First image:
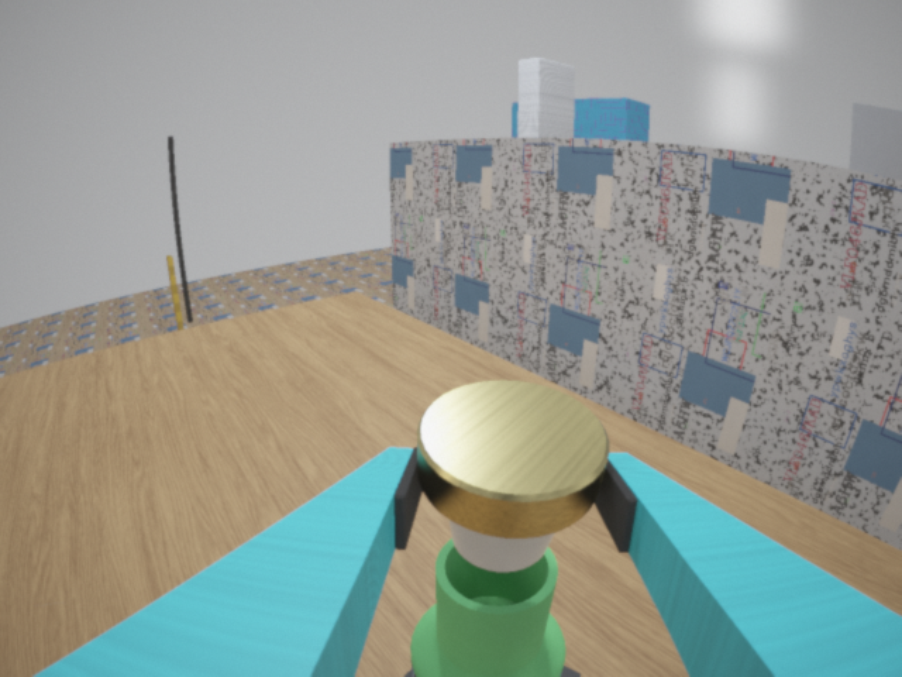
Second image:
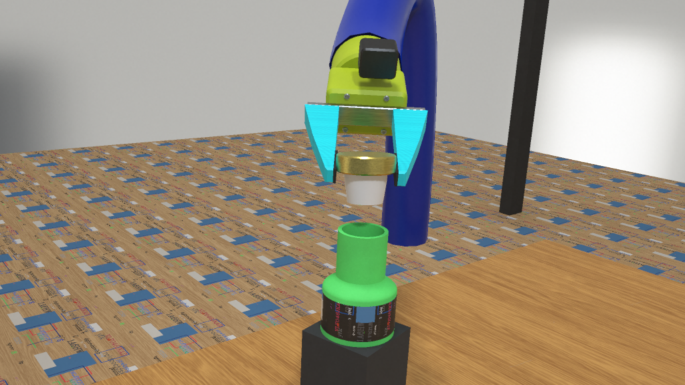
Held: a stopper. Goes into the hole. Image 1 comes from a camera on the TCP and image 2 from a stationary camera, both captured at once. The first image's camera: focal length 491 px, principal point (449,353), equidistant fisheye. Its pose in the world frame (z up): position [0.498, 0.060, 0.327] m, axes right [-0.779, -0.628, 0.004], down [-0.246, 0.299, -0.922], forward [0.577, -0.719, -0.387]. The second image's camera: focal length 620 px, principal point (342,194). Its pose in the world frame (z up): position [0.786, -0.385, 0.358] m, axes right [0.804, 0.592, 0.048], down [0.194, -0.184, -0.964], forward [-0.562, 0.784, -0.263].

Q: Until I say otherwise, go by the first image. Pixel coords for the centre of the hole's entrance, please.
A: (497,566)

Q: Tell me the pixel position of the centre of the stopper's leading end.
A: (500,532)

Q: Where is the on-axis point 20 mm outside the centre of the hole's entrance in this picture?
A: (501,517)

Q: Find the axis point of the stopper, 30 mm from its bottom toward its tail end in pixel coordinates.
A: (512,446)

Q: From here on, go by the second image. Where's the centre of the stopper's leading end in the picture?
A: (364,201)

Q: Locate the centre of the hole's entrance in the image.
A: (363,230)

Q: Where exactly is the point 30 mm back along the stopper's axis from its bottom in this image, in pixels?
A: (366,160)

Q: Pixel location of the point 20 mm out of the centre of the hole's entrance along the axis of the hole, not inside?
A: (364,203)

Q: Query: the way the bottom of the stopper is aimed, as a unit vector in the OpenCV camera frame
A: [-0.02, 0.99, 0.17]

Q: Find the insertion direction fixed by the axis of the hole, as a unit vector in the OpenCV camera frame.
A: [-0.05, 0.96, 0.26]

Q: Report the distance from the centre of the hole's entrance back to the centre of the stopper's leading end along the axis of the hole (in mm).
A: 19.6 mm

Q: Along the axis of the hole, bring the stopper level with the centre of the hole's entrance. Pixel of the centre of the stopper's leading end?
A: (363,227)

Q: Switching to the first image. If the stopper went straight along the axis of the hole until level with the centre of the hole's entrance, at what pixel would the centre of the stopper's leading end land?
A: (496,580)

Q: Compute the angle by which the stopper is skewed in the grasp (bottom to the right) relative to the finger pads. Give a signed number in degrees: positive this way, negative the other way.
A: -2

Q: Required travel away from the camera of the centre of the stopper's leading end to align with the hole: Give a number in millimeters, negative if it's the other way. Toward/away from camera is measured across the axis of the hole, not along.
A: 5.9

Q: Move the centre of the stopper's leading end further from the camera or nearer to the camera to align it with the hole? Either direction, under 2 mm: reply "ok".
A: Further

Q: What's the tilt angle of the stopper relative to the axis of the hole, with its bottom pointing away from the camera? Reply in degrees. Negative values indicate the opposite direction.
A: 5

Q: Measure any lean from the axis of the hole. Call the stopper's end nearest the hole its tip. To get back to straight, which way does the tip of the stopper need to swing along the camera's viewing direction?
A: Toward the camera

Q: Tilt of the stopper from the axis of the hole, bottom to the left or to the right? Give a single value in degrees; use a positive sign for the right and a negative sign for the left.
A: -2

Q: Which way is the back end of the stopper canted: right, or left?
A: It's canted right.
